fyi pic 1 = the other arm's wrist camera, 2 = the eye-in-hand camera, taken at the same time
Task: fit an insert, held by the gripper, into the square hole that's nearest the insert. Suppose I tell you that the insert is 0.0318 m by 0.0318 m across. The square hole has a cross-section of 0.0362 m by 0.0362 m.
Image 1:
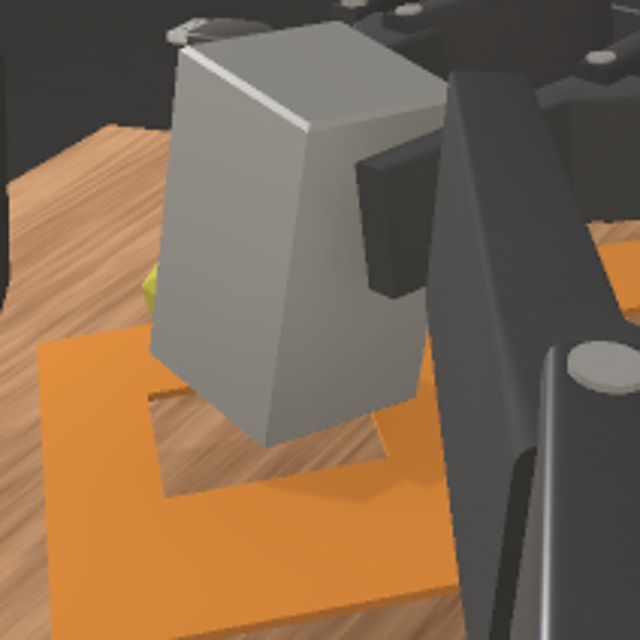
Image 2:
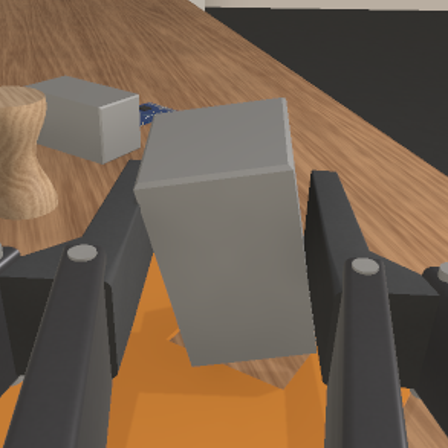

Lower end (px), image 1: (281, 379)
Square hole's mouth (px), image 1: (263, 424)
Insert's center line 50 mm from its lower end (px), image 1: (320, 105)
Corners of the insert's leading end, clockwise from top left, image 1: (156, 358), (296, 318), (407, 400), (264, 449)
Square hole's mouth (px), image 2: (256, 327)
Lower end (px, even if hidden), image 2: (254, 317)
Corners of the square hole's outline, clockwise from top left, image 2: (165, 339), (234, 278), (339, 316), (283, 389)
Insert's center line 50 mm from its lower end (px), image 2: (220, 160)
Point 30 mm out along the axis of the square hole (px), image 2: (262, 236)
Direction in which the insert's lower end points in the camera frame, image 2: [0.12, 0.77, 0.62]
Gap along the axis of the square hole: 6.9 mm
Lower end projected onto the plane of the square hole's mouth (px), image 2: (253, 337)
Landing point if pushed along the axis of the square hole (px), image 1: (286, 415)

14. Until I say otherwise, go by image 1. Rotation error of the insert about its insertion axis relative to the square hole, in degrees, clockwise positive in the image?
-30

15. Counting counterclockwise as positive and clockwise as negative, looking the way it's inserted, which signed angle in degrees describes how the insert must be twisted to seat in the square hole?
-30°

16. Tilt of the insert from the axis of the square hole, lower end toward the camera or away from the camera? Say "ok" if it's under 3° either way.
Away

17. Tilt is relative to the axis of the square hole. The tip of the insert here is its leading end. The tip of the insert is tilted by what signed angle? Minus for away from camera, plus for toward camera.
-5°

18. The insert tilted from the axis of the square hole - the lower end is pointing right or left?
Left

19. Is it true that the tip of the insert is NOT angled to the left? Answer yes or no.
no

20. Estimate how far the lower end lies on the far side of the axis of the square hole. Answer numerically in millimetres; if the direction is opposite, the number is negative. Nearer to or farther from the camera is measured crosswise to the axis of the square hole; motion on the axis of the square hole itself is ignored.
1.7

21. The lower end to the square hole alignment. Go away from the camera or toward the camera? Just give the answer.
Toward

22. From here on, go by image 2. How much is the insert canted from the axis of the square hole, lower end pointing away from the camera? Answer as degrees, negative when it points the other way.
9

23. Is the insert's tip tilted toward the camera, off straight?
No.

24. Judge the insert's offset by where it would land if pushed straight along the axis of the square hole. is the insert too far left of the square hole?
yes

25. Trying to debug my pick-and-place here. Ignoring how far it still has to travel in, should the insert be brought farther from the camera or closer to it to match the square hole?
Farther

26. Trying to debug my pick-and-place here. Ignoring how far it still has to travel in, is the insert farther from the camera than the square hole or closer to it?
Closer
